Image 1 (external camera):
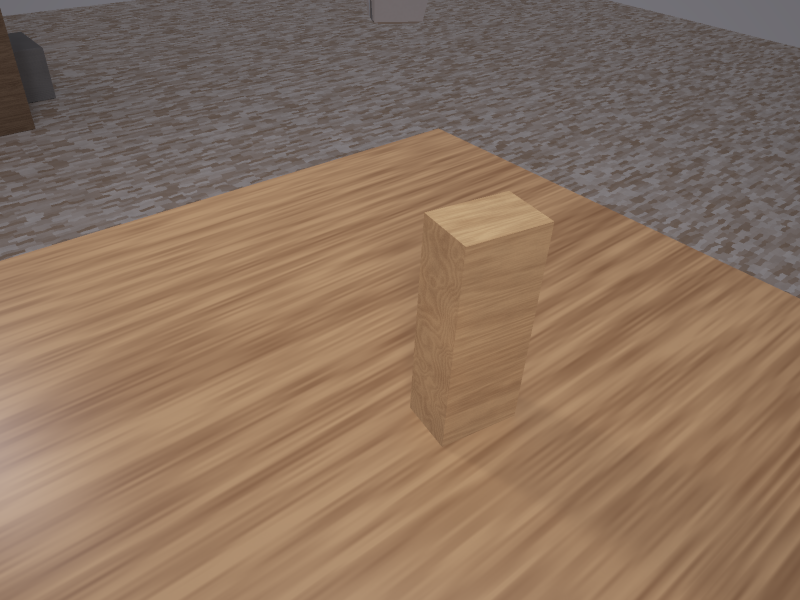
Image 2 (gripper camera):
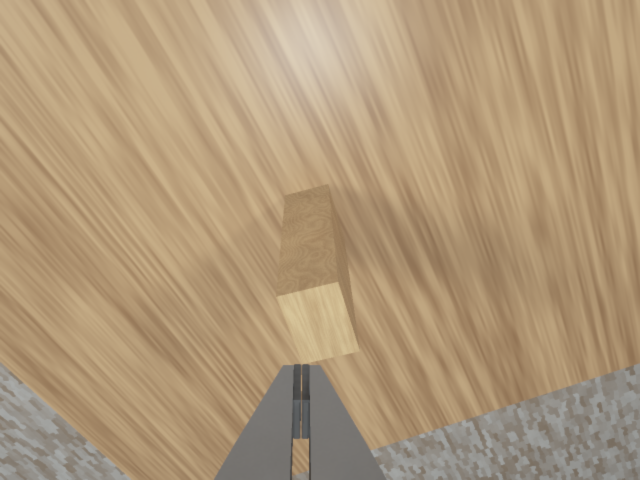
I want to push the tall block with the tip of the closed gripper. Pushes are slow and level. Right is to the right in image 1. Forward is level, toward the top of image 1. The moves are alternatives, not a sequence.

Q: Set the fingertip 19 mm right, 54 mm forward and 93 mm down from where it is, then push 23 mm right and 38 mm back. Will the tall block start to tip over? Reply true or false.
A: true

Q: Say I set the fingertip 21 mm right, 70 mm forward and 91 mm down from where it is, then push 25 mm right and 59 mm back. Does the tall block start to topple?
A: Yes.
